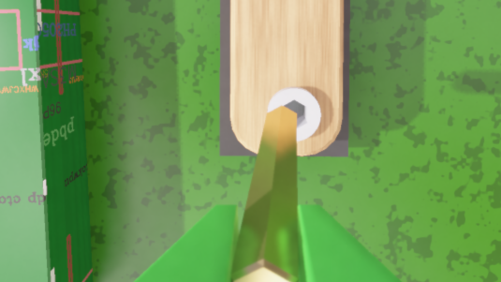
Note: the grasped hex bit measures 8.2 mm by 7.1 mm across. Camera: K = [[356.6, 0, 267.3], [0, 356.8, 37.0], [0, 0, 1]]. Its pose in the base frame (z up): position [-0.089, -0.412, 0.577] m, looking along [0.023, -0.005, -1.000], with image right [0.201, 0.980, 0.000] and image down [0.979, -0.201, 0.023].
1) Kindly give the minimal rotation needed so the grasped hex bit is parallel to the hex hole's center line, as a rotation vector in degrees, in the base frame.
[-6, -5, 0]
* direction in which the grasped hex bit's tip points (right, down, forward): [0.08, -0.14, 0.99]

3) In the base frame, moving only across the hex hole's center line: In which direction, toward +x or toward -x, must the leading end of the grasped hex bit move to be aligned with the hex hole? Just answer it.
+x

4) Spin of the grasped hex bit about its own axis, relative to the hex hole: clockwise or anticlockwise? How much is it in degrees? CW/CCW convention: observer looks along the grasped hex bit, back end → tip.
0°

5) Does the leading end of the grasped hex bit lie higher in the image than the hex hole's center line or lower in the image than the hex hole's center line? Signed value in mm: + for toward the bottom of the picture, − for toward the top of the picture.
-3

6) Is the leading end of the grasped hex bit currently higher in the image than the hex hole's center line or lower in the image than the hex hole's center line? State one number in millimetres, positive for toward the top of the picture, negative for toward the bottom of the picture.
3

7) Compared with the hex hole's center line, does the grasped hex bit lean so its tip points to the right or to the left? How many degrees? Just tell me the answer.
right, 4°

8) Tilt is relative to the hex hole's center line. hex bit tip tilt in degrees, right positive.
4
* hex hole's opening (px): [294, 114]
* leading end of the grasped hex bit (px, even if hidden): [281, 120]

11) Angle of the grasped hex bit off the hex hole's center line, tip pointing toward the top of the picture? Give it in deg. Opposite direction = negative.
6

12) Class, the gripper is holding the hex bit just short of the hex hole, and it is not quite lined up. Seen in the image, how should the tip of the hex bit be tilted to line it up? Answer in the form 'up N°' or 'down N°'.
down 6°

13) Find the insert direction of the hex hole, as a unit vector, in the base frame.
[0.00, 0.00, -1.00]

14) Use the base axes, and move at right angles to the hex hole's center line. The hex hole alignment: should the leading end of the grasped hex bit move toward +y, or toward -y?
+y
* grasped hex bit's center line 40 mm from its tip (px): [270, 235]
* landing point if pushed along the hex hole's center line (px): [279, 105]

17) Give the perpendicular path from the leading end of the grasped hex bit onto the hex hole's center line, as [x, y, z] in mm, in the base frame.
[3.6, 3.6, 0.0]
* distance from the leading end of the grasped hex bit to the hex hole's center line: 5 mm
